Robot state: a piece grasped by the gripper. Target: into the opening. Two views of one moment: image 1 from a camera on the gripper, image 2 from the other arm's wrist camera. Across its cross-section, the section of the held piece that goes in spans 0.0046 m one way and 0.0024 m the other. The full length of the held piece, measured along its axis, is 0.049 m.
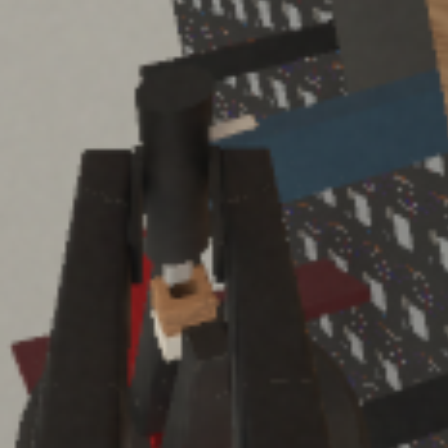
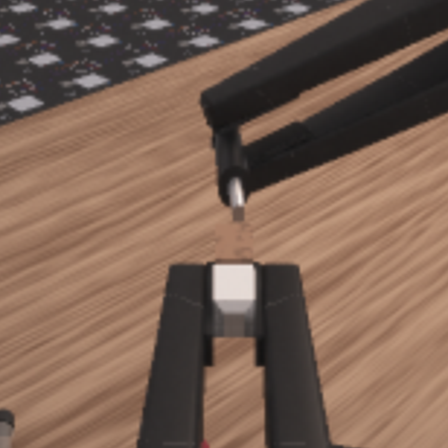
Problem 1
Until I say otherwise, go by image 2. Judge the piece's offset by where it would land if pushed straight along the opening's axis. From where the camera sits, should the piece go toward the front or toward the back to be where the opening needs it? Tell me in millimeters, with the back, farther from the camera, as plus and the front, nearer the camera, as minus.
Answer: +1.3 mm
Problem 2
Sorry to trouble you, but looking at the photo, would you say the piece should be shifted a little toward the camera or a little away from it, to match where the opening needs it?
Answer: away
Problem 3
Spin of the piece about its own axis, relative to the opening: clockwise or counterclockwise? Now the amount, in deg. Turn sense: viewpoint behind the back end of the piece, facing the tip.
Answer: Can't tell exactly from this view: probably between 24° clockwise and 8° counterclockwise. A closer look or another angle would help.
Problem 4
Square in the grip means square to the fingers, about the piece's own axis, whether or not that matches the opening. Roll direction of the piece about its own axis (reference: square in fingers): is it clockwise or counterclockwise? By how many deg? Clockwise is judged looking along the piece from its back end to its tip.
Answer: Unclear from this view: somewhere between 1° clockwise and 31° counterclockwise. I'd look again from closer, or from another side.
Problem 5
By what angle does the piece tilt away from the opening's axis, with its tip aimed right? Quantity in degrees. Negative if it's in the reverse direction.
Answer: 5
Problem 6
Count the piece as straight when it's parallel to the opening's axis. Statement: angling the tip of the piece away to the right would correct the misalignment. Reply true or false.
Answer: false
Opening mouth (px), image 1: (184, 288)
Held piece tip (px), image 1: (177, 276)
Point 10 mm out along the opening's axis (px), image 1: (183, 263)
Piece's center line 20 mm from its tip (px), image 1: (176, 210)
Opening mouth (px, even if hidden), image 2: (234, 242)
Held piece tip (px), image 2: (238, 214)
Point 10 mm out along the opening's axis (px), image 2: (234, 213)
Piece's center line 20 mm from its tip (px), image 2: (231, 163)
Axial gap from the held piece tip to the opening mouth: 7.8 mm
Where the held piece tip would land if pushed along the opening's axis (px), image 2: (238, 237)
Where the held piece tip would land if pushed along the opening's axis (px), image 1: (178, 295)
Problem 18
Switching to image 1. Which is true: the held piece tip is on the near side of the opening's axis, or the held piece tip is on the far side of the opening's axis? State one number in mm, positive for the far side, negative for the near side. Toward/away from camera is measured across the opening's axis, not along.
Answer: -1.3
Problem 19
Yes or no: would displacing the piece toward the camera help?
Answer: No
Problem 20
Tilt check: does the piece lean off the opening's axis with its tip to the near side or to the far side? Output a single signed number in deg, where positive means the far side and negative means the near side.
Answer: -5
